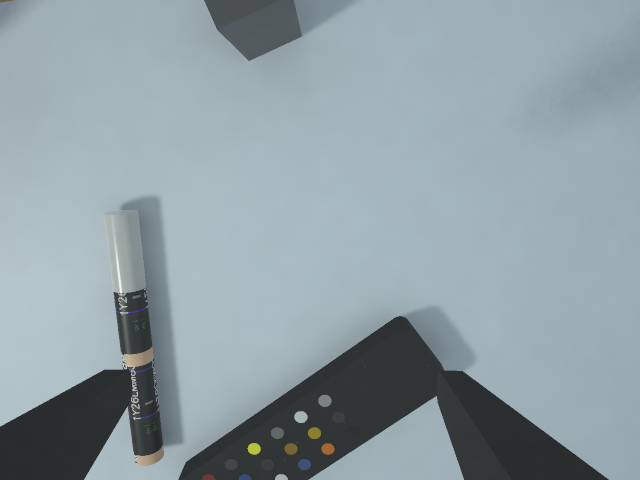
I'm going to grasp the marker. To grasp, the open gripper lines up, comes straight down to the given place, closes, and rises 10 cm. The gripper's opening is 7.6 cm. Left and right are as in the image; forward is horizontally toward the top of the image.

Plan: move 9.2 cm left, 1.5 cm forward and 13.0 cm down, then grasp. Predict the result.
It's held firmly, and lifts cleanly.

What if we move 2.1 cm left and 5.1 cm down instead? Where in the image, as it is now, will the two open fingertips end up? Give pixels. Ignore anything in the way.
(129, 308) and (344, 309)

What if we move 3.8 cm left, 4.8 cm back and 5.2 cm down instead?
(97, 428) and (298, 429)

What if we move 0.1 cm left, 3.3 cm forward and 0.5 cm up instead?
(105, 258) and (444, 258)

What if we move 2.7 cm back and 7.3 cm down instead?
(207, 353) and (392, 353)

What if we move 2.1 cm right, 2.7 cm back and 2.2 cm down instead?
(235, 426) and (483, 427)

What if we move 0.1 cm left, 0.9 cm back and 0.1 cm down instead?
(130, 413) and (428, 415)

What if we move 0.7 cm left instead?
(103, 381) and (407, 383)

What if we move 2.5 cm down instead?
(164, 339) and (417, 340)
